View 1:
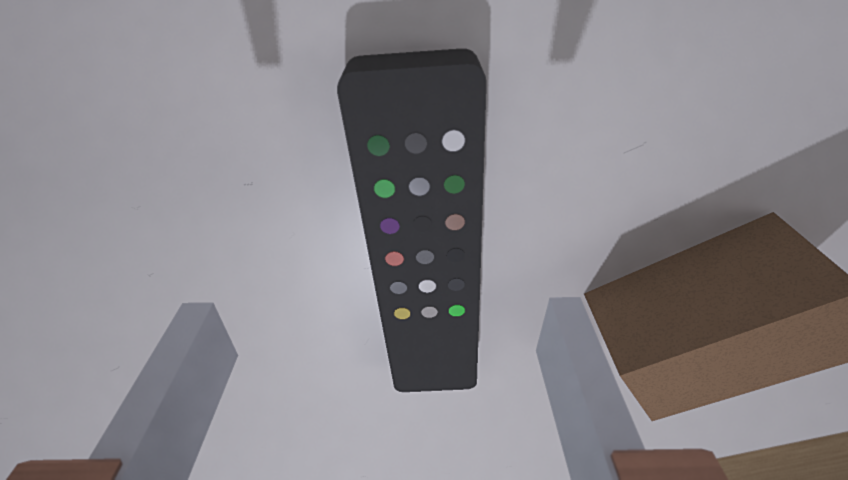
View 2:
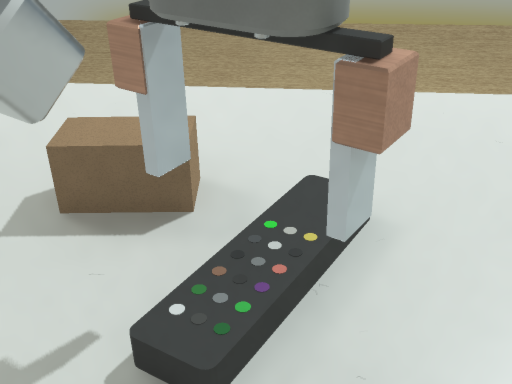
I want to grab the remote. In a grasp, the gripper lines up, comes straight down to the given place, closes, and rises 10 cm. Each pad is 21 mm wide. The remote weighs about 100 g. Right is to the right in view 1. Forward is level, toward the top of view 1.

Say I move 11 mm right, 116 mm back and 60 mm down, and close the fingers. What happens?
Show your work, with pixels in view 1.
Open fingertips: (349, 379) and (499, 376)
Their height above the table: 9 mm
Way in: clear.
The fingers overlap it by 9 mm from their tips.
Width at the pads: 43 mm
Once gripped, the pads press on it head-on.
Weight: about 100 g
Center of mass: (426, 264), 80 mm horizontally from the middle of where it's gripped
The pads can hold that.
Answer: It's held firmly, and lifts cleanly.

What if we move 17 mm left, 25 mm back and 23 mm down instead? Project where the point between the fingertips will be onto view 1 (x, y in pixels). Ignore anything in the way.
(344, 320)

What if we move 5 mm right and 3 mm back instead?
(402, 334)

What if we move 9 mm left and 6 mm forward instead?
(348, 310)

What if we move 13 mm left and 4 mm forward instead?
(335, 317)
